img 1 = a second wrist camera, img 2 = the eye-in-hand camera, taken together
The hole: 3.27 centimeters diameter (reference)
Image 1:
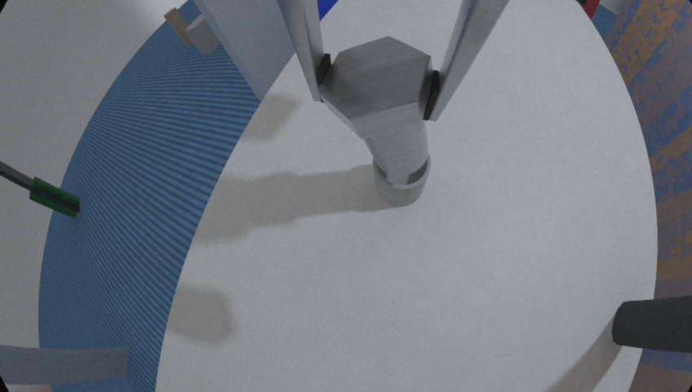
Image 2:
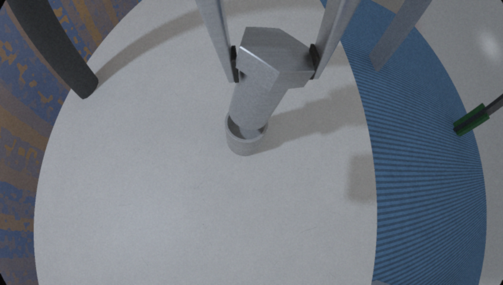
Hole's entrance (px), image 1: (402, 161)
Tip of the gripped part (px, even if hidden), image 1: (401, 151)
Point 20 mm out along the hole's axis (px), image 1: (403, 144)
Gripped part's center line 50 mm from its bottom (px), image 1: (381, 95)
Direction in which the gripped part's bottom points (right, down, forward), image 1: [0.34, 0.31, 0.89]
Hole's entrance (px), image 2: (246, 121)
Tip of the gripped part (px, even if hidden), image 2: (248, 113)
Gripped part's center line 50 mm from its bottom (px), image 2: (270, 65)
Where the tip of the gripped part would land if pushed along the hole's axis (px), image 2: (247, 121)
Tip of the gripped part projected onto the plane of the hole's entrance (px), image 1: (400, 161)
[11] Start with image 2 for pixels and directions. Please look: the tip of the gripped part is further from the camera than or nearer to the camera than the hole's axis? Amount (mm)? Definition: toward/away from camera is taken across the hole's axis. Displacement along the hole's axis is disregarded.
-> Further, 0.8 mm
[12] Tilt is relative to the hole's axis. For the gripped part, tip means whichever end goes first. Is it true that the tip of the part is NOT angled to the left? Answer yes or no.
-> no
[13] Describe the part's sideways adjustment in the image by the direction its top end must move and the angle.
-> Left, 10°
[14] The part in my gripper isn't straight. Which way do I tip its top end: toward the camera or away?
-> Toward the camera.
